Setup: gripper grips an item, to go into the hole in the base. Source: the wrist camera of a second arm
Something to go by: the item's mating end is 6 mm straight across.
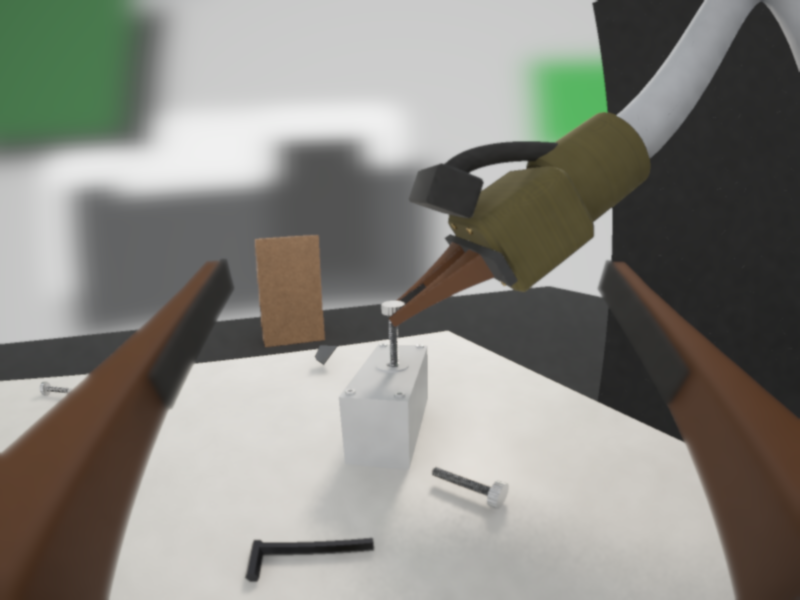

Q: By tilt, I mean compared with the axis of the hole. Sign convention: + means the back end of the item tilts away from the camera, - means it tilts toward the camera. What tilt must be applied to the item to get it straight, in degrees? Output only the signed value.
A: +4
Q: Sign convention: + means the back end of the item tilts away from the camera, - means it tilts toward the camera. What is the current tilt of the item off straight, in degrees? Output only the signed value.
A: -4
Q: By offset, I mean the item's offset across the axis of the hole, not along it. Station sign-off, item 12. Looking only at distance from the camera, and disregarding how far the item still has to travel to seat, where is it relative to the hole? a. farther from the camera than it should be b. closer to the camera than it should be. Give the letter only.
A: b
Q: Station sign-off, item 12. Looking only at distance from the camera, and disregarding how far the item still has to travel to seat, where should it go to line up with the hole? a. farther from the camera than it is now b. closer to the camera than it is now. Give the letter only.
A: a
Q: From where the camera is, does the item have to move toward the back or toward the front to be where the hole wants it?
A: back
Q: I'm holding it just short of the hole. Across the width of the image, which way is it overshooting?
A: To the right.
